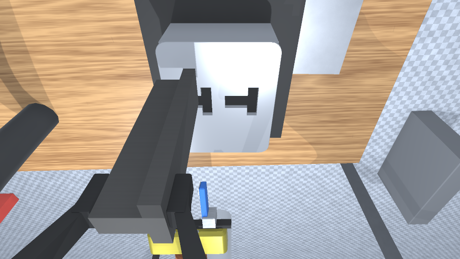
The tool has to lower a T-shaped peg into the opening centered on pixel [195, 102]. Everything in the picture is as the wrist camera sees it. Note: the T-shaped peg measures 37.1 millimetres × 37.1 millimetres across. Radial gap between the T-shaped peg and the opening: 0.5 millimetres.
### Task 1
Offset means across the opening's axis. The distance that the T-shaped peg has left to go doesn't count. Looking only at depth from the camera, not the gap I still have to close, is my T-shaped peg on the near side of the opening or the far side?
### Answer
It's on the near side.
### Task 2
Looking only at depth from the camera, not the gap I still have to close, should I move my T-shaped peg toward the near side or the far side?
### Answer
Toward the far side.
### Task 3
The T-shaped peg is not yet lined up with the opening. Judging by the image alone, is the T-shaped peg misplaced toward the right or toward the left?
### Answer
Toward the left
